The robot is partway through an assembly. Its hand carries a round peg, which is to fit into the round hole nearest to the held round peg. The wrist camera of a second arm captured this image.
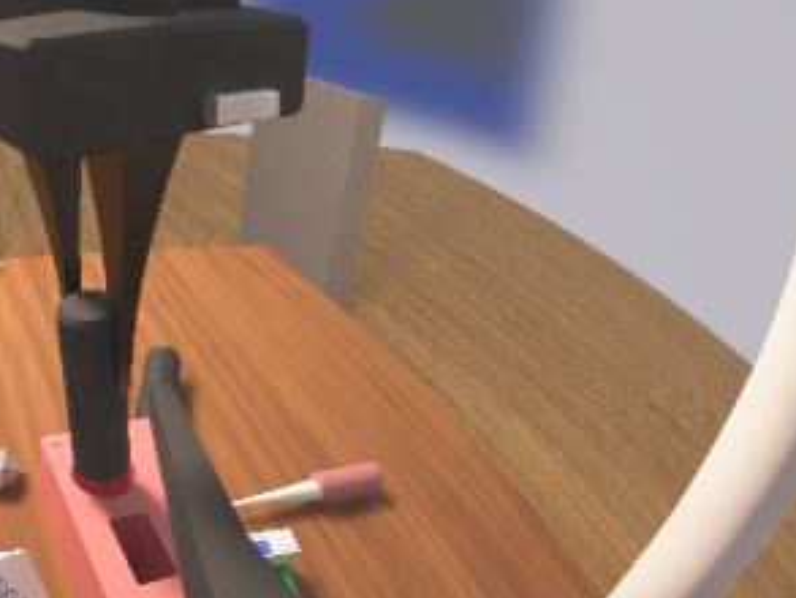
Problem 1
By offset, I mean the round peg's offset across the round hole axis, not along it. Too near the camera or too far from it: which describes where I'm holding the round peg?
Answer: Too near the camera.
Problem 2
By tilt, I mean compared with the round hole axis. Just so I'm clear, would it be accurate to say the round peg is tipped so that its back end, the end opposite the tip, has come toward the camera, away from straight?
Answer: Yes
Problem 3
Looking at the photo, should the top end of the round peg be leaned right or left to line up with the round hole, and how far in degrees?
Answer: Right, 5.2°
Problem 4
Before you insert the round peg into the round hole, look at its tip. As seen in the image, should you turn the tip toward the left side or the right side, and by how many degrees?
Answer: The left side, 5.2 degrees
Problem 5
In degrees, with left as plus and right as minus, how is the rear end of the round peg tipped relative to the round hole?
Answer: +5.2°
